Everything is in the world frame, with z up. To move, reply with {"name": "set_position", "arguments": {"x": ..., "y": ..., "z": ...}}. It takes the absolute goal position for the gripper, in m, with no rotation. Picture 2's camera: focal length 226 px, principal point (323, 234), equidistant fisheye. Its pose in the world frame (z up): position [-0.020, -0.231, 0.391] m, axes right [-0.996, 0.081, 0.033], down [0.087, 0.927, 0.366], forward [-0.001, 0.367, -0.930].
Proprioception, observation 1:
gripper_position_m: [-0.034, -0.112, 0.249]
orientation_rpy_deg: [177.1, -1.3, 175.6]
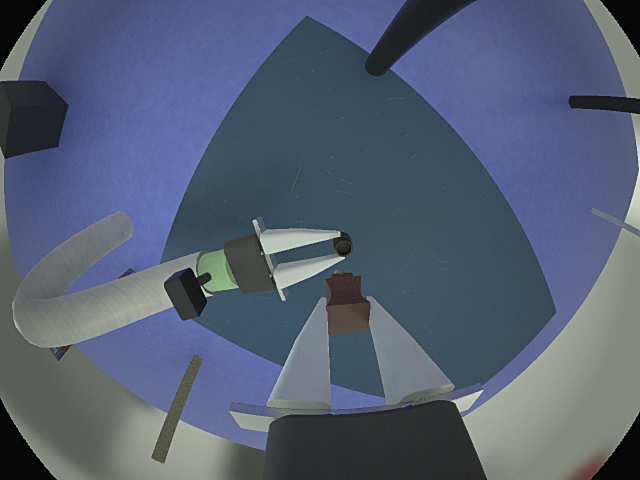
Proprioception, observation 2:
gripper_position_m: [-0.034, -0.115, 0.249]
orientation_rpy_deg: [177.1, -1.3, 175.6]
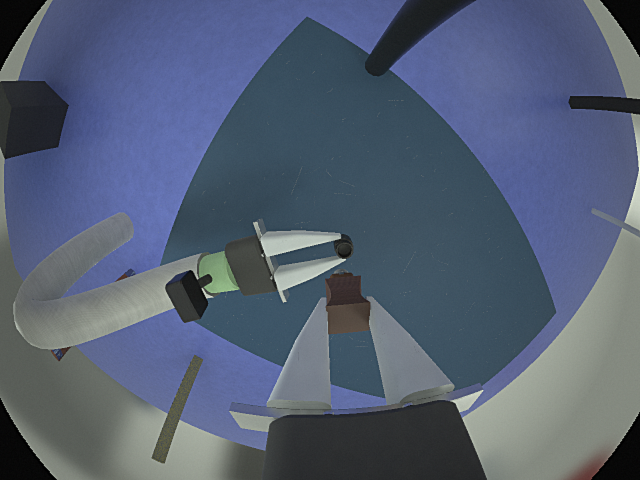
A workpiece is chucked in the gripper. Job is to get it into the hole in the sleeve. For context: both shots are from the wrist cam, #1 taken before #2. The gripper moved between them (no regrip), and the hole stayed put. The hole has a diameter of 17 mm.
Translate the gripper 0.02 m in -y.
{"name": "set_position", "arguments": {"x": -0.034, "y": -0.135, "z": 0.249}}

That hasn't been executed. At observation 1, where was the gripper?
[-0.034, -0.112, 0.249]

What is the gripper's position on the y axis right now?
-0.115 m
